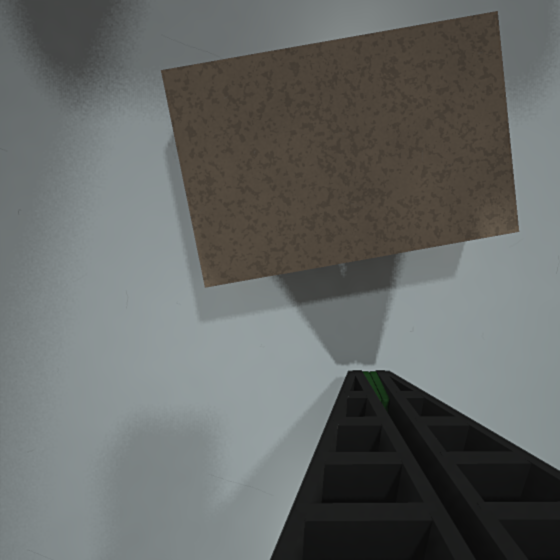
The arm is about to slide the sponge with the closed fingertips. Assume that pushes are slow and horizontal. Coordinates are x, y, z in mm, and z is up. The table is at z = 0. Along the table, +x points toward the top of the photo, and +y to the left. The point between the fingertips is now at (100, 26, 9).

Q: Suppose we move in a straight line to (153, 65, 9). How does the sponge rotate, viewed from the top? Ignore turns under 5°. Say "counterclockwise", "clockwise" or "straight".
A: clockwise

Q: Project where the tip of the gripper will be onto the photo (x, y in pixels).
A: (253, 230)

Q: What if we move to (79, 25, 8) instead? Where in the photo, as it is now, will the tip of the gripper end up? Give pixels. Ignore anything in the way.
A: (368, 441)
